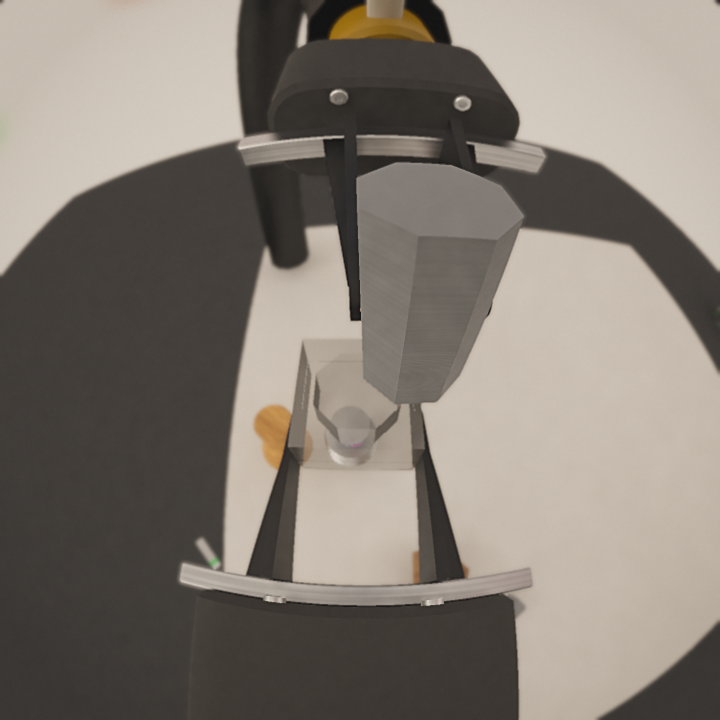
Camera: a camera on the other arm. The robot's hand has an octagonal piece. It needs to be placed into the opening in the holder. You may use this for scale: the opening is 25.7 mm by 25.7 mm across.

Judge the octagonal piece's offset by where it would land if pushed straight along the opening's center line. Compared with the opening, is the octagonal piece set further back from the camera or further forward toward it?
Further back
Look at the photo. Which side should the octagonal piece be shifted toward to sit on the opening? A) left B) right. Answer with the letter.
A
